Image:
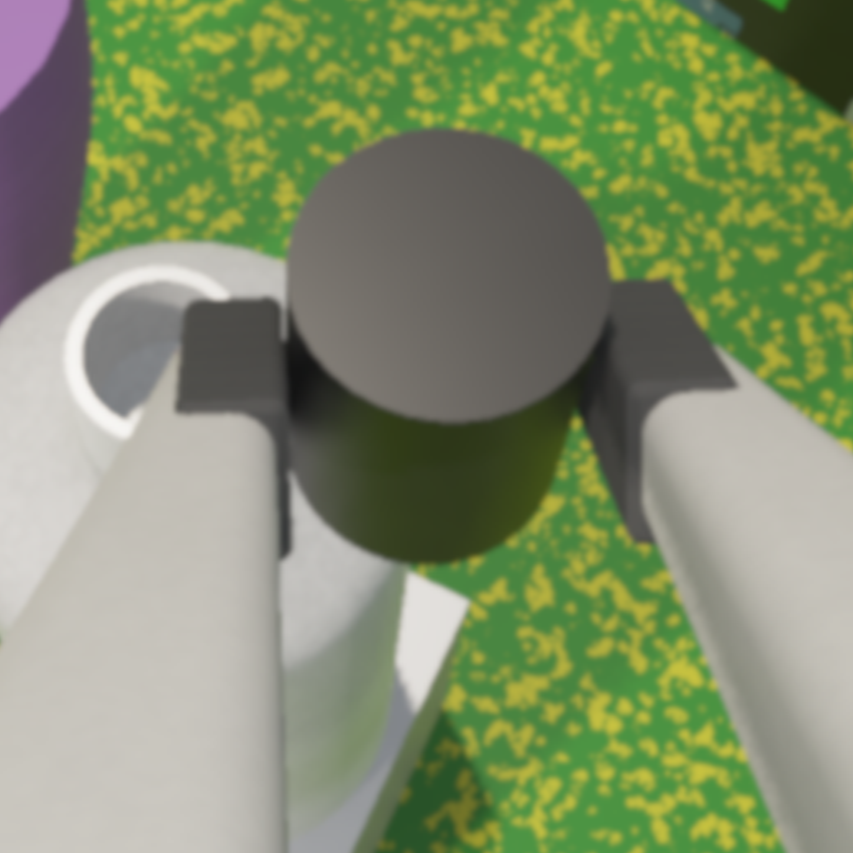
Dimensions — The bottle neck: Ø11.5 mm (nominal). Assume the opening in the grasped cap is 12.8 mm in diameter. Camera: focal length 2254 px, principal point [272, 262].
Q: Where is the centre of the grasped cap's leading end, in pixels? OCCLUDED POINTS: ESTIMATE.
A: [422, 436]
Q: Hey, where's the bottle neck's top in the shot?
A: [159, 353]
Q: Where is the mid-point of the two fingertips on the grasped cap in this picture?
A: [430, 358]
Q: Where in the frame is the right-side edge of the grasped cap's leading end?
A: [559, 430]
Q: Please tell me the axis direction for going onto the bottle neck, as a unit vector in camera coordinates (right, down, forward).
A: [0.02, 0.38, 0.92]
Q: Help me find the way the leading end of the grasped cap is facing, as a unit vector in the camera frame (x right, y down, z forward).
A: [0.00, 0.43, 0.90]
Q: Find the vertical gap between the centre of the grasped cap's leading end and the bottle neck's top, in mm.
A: 4.1
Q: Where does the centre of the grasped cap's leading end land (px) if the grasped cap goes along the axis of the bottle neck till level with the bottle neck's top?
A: [419, 458]
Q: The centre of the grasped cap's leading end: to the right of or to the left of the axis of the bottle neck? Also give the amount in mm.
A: 14.9 mm right
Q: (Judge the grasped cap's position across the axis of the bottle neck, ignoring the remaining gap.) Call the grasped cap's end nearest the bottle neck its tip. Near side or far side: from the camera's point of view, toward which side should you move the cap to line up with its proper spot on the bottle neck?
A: Far side
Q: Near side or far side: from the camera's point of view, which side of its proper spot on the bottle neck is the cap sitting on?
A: Near side
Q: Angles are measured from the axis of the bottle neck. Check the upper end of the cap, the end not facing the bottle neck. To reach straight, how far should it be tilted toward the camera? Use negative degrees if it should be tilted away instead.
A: 3°
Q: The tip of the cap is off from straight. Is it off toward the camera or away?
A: toward
